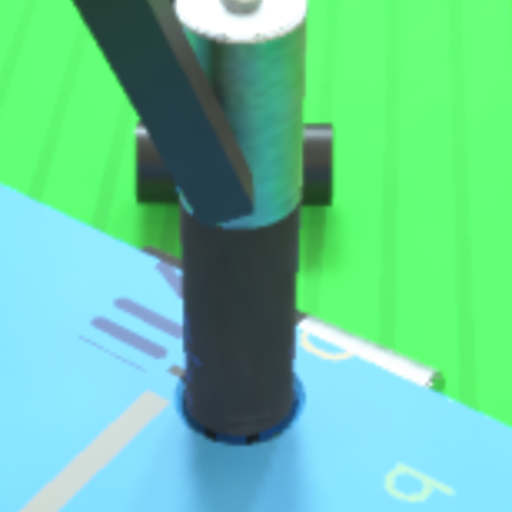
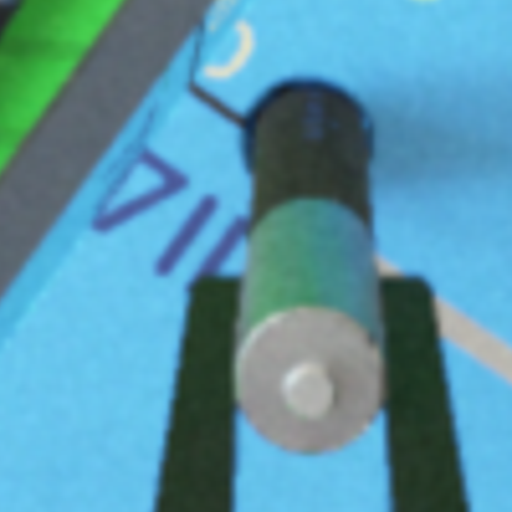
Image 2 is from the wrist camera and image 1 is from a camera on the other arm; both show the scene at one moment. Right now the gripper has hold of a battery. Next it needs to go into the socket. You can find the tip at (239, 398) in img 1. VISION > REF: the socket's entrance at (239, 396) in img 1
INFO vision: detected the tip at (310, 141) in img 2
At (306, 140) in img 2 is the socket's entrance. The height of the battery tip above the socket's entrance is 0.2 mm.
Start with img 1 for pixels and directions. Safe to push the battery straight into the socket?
Yes. It's lined up and straight, so push it straight in.
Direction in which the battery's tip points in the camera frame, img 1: [0.00, 0.73, 0.68]
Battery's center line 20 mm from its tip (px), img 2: (310, 233)
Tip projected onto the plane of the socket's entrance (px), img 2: (310, 141)
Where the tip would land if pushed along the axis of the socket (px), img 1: (239, 399)

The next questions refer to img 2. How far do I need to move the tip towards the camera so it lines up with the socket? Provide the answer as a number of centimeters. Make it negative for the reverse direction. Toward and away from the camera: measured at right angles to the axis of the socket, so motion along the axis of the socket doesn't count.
0.0
